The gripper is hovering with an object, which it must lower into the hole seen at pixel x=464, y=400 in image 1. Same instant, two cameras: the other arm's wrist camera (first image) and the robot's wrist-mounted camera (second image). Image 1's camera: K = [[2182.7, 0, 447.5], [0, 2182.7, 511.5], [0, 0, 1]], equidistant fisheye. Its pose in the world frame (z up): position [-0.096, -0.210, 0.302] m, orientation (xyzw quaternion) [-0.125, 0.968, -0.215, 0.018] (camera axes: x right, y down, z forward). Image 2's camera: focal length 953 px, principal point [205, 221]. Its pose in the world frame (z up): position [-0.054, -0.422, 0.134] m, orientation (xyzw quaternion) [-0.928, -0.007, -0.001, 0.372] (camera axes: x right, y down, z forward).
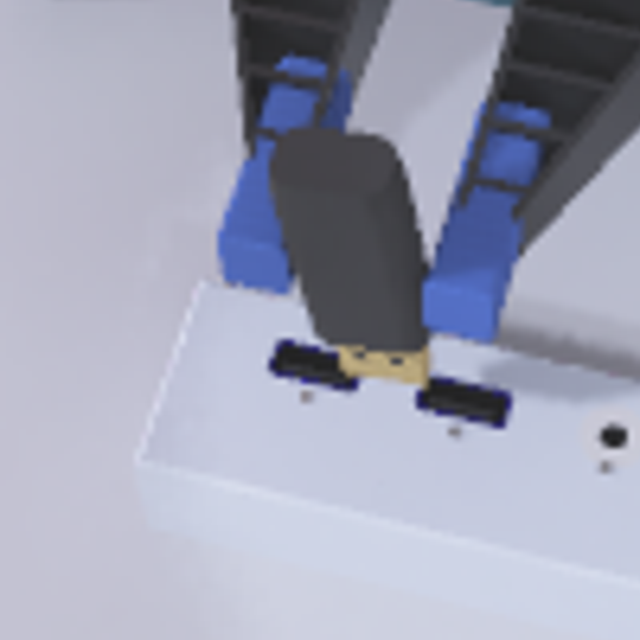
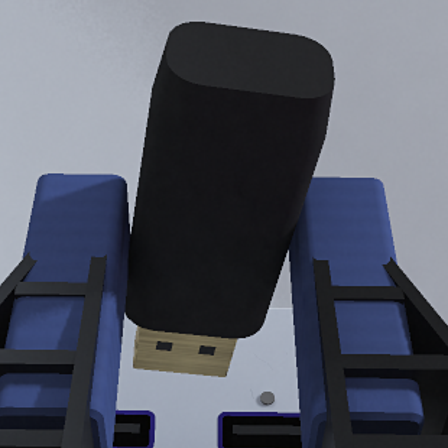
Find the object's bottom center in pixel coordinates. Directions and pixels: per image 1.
[388, 366]

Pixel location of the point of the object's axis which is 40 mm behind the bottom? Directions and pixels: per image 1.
[343, 200]

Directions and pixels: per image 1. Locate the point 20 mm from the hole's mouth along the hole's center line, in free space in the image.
[468, 332]

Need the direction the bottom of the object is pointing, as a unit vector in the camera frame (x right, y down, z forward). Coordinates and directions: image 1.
[0.12, 0.46, 0.88]

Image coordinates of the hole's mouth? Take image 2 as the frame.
[103, 430]

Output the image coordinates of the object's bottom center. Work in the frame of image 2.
[180, 359]

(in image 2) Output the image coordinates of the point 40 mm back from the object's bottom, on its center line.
[234, 127]

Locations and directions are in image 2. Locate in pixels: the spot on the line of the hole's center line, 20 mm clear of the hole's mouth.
[91, 341]

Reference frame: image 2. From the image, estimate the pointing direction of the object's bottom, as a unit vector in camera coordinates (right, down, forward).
[-0.15, 0.67, 0.72]

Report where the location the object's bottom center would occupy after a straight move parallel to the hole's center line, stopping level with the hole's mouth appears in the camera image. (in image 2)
[180, 408]

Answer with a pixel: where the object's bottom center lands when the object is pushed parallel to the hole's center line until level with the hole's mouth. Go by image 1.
[388, 405]

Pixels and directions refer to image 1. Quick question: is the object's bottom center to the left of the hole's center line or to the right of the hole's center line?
Left

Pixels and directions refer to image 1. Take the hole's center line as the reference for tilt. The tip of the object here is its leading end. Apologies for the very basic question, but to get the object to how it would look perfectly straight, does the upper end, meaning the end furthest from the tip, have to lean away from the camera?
No

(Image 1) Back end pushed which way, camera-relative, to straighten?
Toward the camera.

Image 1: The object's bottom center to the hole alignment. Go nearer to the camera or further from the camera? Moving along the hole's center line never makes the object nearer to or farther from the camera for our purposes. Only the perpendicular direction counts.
Further

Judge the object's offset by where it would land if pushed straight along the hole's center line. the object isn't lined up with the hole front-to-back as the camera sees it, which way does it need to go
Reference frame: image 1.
back, away from the camera

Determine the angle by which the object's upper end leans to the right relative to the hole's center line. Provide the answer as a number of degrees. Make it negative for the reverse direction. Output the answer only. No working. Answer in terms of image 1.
-8

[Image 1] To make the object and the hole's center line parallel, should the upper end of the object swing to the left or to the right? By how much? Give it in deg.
Right, 8°

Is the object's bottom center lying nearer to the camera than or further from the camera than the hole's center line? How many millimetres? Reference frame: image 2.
Further, 2.3 mm
